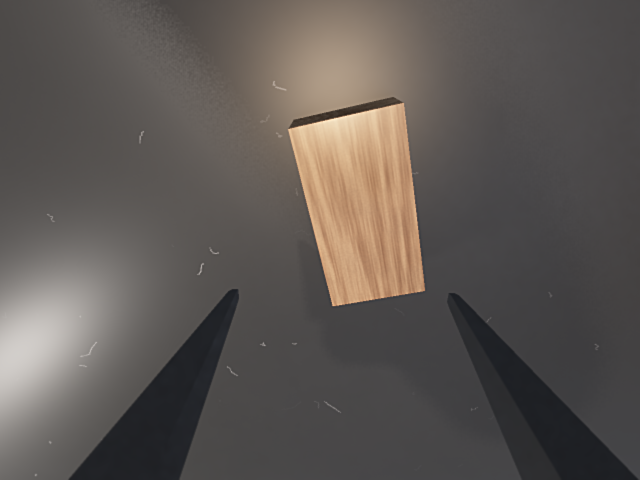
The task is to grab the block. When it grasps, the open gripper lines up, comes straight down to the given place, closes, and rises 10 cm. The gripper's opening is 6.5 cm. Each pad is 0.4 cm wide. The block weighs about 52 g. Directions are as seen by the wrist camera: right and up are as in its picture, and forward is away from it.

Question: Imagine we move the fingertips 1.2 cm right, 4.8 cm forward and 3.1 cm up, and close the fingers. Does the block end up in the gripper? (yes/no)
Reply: yes

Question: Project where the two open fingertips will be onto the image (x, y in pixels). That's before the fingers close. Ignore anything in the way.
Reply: (290, 208) and (437, 210)

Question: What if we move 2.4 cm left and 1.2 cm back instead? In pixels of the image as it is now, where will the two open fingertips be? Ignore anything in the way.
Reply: (143, 299) and (377, 304)

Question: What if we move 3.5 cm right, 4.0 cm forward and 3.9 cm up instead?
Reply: (343, 186) and (498, 189)

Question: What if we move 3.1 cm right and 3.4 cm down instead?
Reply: (338, 402) and (548, 407)

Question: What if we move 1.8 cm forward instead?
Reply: (249, 286) and (430, 289)
